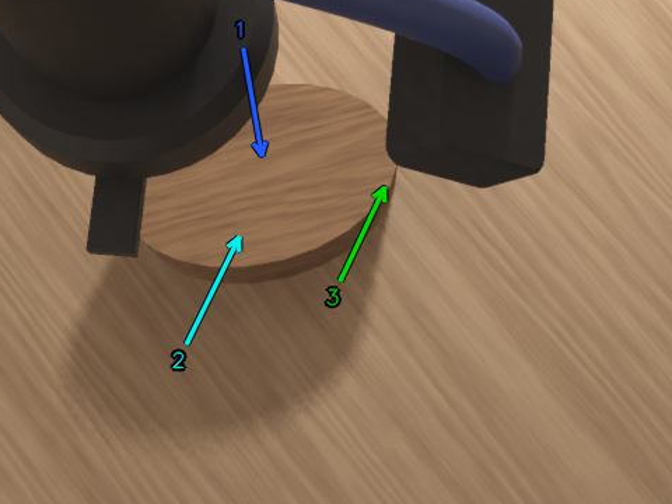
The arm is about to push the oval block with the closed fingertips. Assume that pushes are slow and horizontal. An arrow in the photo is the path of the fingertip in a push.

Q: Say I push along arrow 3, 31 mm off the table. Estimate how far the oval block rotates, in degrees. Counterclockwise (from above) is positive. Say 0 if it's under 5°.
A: 13
